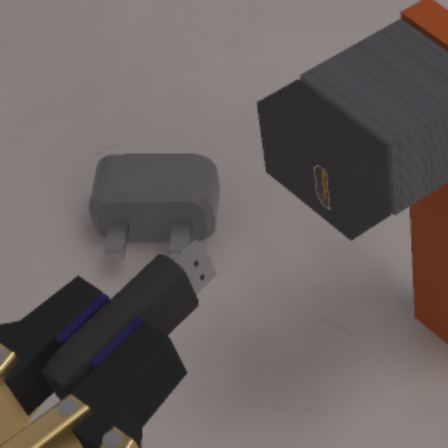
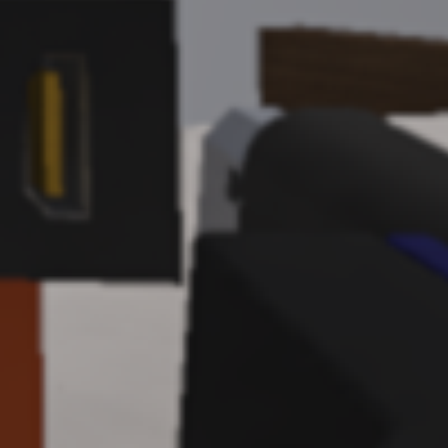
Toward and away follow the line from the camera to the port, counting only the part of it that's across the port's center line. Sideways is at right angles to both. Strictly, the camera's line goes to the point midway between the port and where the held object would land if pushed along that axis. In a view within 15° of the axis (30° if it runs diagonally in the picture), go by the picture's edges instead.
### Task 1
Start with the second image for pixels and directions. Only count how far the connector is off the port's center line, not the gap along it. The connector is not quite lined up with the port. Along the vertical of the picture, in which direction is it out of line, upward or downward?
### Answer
Upward
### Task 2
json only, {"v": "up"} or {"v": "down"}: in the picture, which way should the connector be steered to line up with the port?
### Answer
{"v": "down"}
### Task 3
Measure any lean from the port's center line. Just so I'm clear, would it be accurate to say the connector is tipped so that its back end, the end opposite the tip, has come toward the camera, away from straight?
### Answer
No
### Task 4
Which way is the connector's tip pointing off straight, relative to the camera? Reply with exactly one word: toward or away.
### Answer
toward
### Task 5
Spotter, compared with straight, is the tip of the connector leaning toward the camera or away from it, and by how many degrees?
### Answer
Toward the camera, 11°
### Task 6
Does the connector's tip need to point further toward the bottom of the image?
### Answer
Yes
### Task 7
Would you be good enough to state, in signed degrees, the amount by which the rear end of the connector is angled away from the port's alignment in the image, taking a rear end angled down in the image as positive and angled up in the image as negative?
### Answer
+5°
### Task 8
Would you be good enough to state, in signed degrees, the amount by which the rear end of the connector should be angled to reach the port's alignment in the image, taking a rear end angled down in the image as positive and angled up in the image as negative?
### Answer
-5°
